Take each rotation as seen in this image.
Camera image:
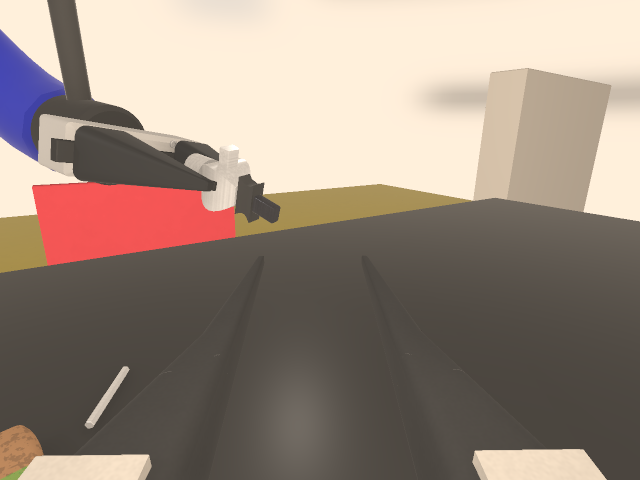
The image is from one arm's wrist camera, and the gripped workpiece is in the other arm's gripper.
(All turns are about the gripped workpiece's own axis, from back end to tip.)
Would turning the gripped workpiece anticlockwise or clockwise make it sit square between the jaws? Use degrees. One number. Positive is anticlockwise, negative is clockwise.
-16
